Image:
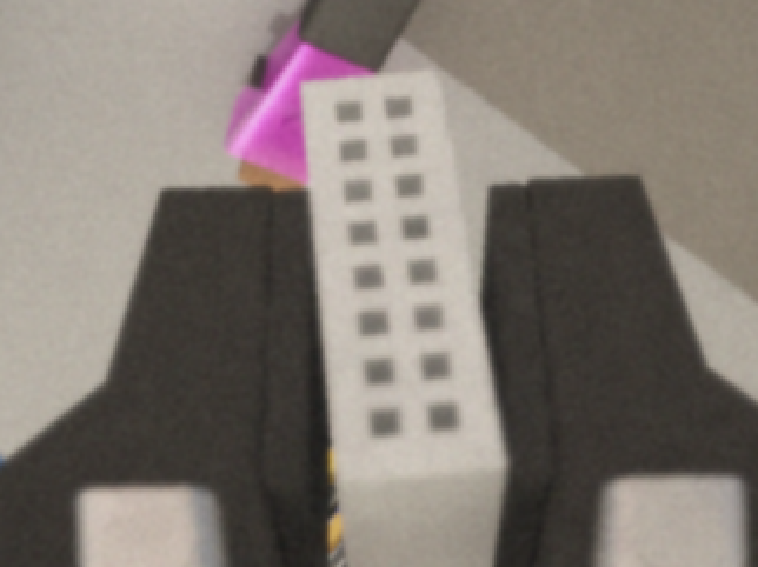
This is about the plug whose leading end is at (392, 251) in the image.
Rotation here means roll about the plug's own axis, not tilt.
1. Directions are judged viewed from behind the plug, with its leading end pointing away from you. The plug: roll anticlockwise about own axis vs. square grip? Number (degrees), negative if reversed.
-5

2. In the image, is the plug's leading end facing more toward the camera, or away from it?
Toward

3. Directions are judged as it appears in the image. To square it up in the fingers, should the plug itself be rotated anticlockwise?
No

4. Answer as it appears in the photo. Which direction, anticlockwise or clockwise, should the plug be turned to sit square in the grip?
Clockwise
